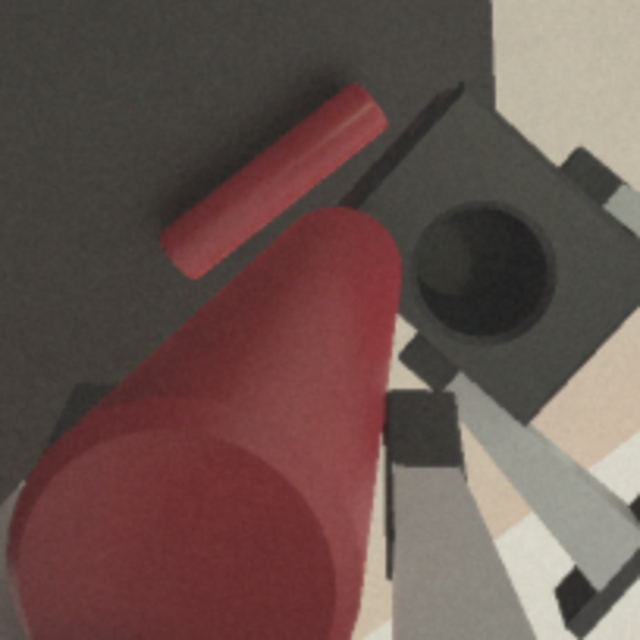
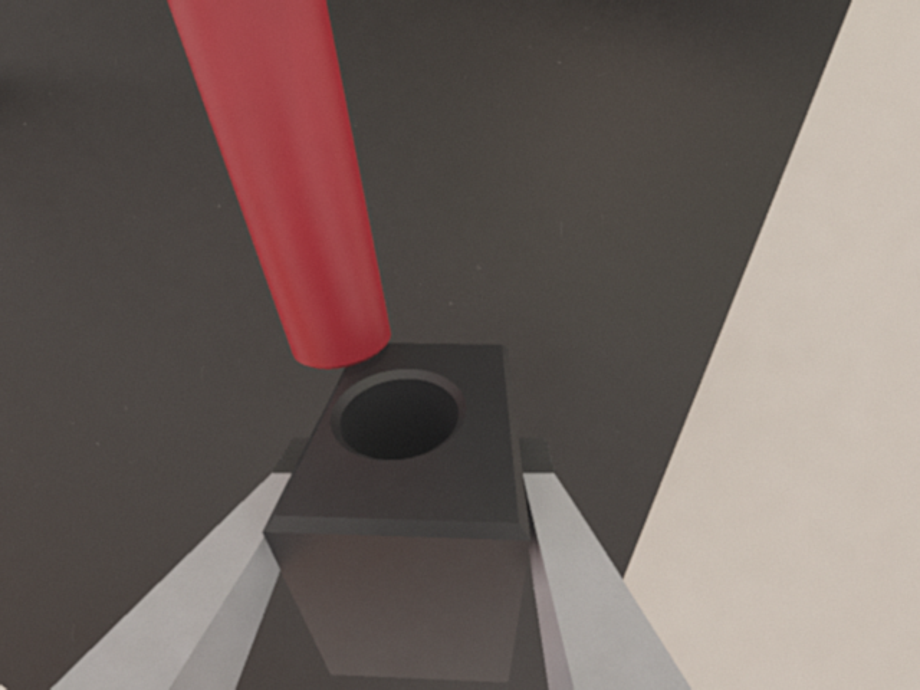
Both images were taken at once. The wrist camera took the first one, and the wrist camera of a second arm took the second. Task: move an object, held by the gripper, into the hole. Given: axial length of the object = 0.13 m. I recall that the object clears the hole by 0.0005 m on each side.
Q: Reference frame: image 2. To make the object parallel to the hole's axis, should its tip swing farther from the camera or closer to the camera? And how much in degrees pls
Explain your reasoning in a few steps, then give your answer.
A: If it were straight, the object would be seen about 59° from end-on
It's seen about 62° from end-on
Its tail end leans 62 - 59 = 3° farther from the camera, so its tip points closer to the camera
So: Farther, 3°
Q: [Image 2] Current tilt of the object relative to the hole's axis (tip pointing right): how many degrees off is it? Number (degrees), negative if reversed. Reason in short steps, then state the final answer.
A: Tip at (344, 346)
50 mm back along its center line: (299, 178)
If it were straight, that would be at (311, 179)
The difference has a component of 12.7 px left
At about 4.15 px/mm, that's 12.7 / 4.15 = 3.1 mm
Its tail end leans asin(3.1 / 50) = 4° that way, so its tip points right
So: +4
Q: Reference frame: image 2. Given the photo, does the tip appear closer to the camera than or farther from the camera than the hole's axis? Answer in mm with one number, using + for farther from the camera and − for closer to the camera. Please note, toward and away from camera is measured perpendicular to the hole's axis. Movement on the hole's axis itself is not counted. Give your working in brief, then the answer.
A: Image 2: tip at (344, 346), hole at (399, 408)
Image 1: tip at (337, 269), hole at (483, 274)
Let g be the gap along the axis, d the offset away from image 2's camera, and s the offset to the right in image 2
s ≈ -12.4 mm
In image 2 it looks 22.3 mm out along the axis: 0.76 g + 0.65 d + 0.05 s = 22.3
In image 1 it looks -22.6 mm out along the axis: 0.22 g - 0.88 d - 0.43 s = -22.6
Solving: g = 2.5 mm, d = 32.4 mm
So: +32.4
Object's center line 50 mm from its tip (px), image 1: (308, 325)
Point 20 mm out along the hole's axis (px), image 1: (496, 289)
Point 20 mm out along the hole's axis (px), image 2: (391, 344)
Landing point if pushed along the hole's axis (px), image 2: (345, 351)
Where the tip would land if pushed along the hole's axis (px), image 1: (337, 268)
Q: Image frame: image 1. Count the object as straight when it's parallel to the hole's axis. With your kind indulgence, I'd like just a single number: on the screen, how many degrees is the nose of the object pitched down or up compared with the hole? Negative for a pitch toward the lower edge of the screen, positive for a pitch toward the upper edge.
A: +2°
